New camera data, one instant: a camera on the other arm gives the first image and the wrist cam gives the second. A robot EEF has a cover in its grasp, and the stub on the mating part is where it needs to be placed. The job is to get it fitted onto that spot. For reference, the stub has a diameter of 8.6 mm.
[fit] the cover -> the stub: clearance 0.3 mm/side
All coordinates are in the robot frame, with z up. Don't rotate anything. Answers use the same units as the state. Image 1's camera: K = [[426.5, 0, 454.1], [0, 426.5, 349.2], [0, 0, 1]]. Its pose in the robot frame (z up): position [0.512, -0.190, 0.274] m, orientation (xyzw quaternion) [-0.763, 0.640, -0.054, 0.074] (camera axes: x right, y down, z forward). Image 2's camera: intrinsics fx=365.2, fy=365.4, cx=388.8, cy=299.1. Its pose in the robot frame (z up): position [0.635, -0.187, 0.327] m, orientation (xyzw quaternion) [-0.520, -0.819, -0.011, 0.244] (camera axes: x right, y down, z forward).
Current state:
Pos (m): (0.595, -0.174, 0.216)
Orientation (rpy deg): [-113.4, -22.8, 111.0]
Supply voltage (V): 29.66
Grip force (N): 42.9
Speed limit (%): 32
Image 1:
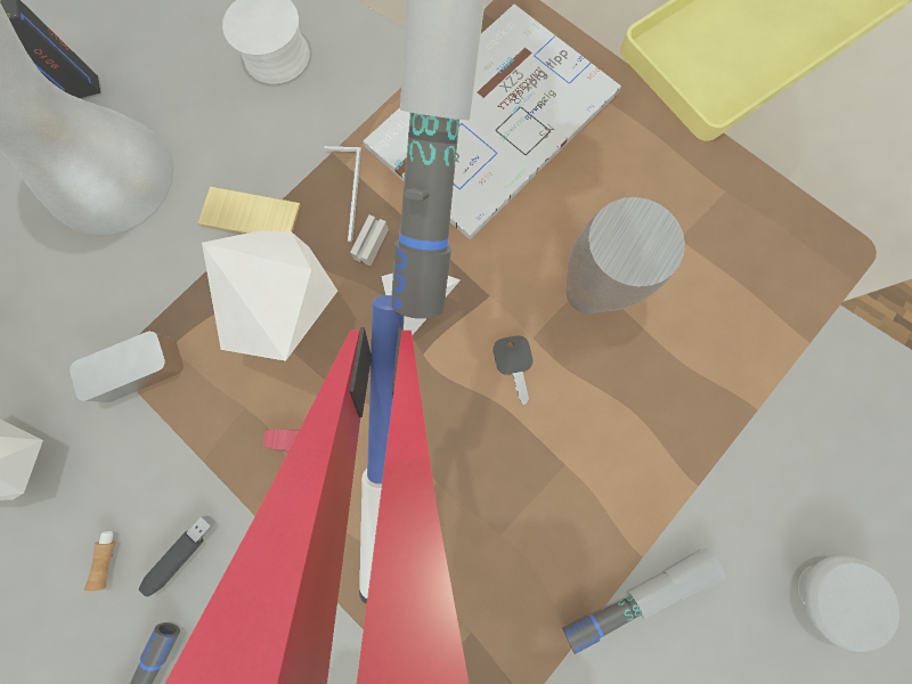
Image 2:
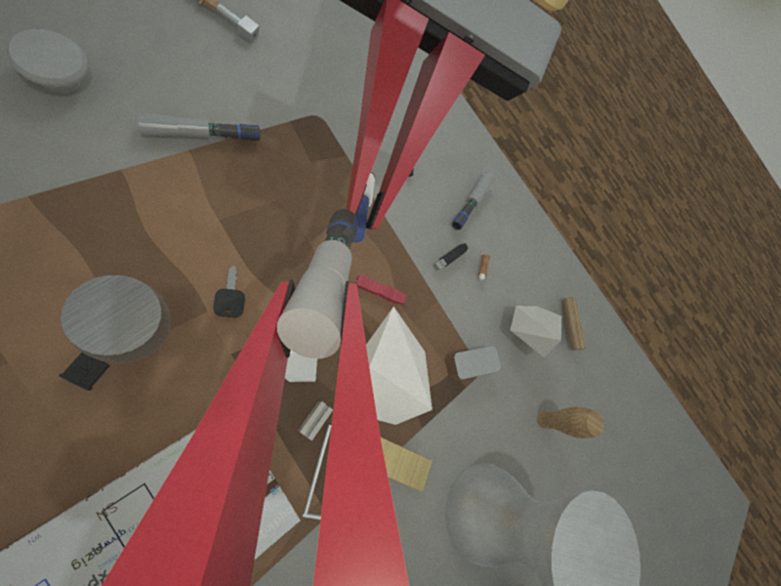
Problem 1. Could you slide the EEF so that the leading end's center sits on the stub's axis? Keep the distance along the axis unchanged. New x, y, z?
(0.597, -0.166, 0.214)
